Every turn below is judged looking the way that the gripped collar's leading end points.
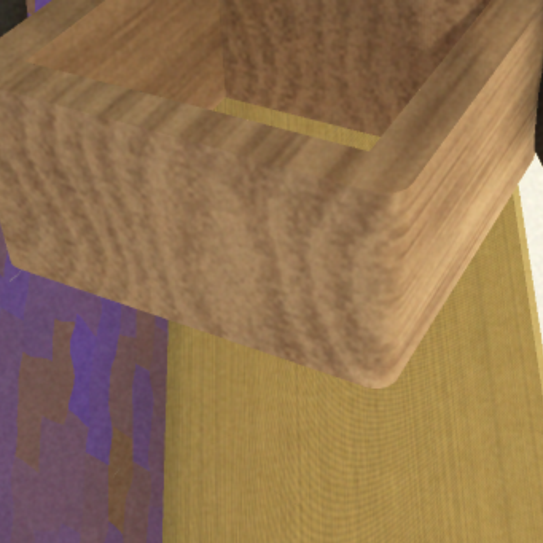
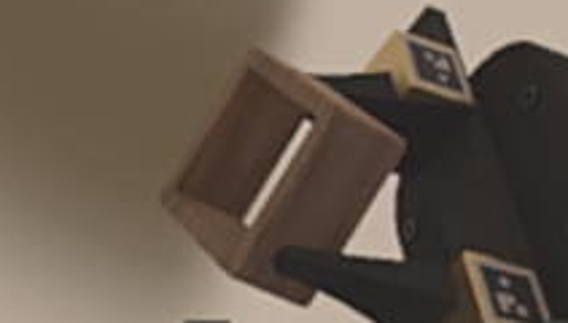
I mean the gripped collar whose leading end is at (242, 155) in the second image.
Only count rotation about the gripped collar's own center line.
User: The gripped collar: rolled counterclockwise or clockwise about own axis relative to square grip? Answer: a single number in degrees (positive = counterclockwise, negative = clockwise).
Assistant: -28
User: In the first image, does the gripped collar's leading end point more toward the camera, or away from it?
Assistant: away
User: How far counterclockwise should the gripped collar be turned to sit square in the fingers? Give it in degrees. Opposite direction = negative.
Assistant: 28
